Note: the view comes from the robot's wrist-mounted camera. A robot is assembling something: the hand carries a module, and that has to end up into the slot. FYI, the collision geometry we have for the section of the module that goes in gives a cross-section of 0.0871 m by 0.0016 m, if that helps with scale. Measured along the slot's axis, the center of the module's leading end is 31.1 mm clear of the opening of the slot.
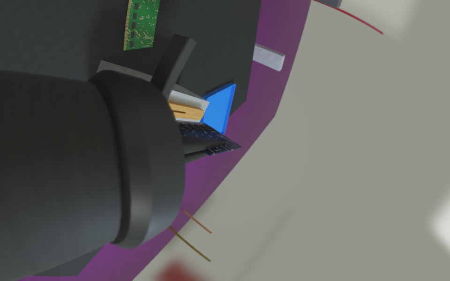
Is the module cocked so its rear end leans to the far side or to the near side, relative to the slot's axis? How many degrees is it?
0 degrees
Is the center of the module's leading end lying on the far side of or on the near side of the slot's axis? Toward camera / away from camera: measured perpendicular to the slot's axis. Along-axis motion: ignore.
Far side
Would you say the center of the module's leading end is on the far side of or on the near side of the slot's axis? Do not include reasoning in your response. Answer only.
Far side
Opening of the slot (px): (165, 109)
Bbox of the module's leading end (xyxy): [163, 118, 203, 123]
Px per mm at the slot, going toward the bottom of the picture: 0.8
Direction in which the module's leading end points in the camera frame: [-0.79, -0.52, 0.32]
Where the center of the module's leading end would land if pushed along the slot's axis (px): (170, 110)
